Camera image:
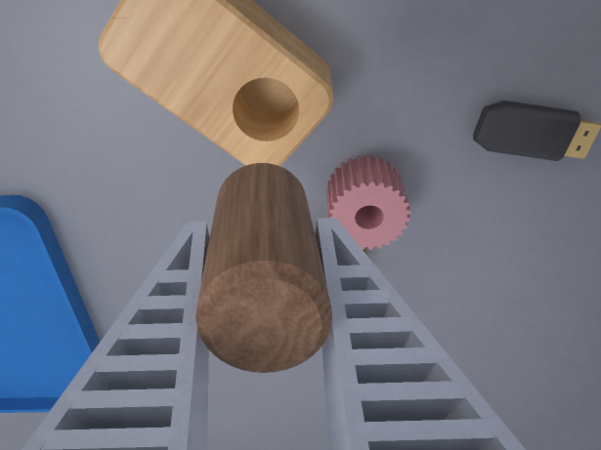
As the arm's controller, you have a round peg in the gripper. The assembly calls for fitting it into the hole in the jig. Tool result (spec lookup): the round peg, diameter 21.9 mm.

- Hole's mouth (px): (265, 110)
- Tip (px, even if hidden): (261, 202)
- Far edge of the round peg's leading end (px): (256, 234)
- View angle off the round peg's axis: 23°
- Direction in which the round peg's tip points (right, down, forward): [-0.01, -0.42, 0.91]
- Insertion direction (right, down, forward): [0.08, -0.54, 0.83]

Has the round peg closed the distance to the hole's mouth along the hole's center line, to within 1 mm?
No
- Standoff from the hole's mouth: 60 mm
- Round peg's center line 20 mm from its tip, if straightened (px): (254, 251)
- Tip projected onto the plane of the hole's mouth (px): (275, 111)

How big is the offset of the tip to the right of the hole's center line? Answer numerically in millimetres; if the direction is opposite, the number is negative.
3

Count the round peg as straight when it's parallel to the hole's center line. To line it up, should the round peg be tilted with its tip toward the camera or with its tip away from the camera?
Tilt it 9° with its tip toward the camera.

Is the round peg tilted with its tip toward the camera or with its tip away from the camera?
It's tilted 9° with its tip away from the camera.

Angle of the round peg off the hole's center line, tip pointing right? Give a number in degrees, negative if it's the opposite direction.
-4
